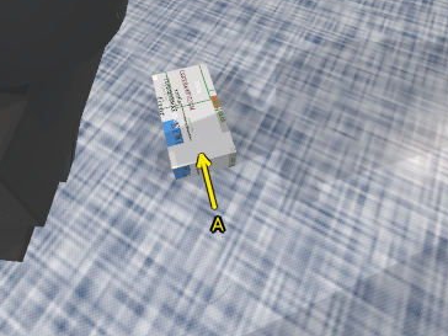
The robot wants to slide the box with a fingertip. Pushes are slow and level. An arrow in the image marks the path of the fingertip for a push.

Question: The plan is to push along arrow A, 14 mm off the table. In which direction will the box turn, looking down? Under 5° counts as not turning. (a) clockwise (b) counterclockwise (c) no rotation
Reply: c
